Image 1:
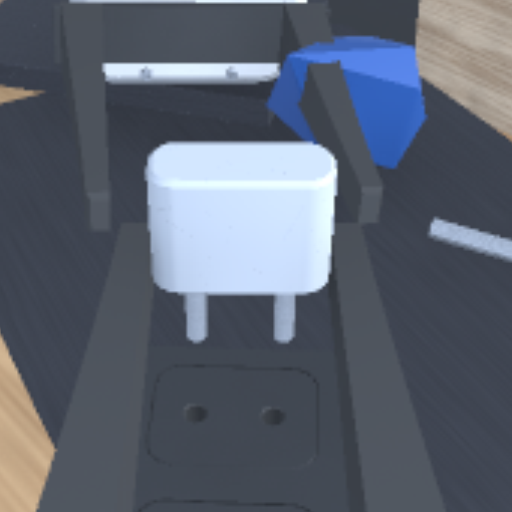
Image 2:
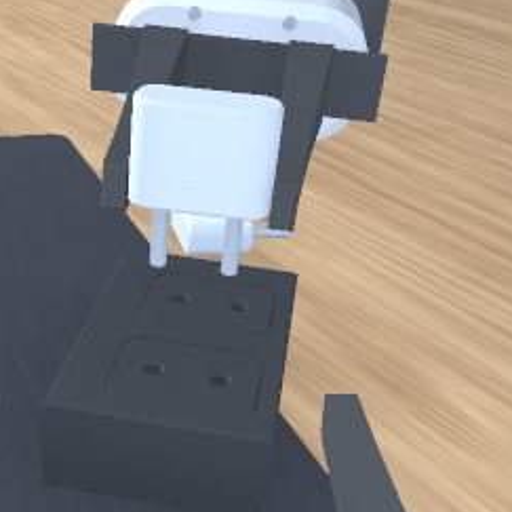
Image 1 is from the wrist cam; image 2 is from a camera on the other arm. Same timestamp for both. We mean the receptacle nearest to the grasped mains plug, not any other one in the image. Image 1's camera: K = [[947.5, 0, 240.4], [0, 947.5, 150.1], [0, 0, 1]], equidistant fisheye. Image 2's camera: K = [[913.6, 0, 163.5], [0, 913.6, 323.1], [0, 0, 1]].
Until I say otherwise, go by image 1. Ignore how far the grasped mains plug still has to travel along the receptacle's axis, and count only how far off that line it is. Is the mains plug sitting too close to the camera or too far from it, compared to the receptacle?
Too close
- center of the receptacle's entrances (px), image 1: [234, 414]
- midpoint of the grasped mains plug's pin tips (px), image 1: [240, 336]
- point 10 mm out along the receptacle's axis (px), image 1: [234, 387]
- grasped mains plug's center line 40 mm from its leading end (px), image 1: [241, 187]
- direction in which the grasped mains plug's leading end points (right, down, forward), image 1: [-0.01, 0.84, 0.54]
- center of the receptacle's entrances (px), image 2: [186, 374]
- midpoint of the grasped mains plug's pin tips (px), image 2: [192, 268]
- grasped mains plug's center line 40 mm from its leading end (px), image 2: [206, 122]
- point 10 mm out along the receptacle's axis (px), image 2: [189, 343]
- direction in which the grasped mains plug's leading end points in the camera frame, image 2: [-0.07, 0.86, 0.50]
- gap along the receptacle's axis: 31 mm
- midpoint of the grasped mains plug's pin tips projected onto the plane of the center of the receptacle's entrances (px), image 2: [183, 366]
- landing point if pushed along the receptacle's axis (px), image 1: [240, 427]
